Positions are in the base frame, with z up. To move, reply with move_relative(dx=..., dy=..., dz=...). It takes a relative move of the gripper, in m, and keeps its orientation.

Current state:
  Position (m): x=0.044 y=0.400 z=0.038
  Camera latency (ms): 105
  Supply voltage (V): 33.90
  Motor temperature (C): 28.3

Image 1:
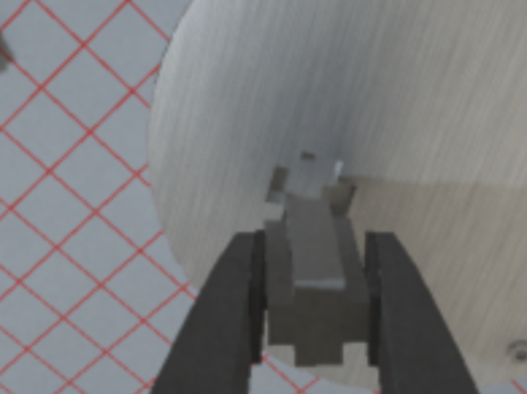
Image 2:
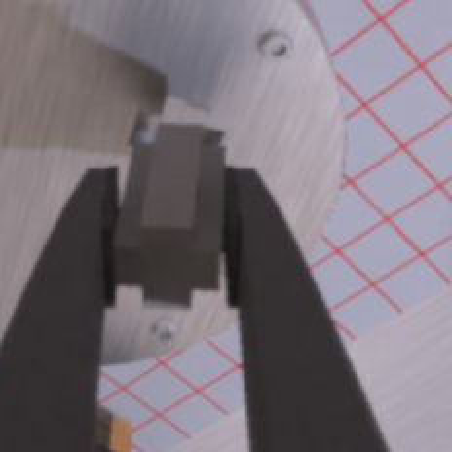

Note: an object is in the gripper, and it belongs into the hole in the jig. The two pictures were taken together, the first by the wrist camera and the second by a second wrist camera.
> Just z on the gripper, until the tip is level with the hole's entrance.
move_relative(dx=0.000, dy=0.000, dz=-0.013)
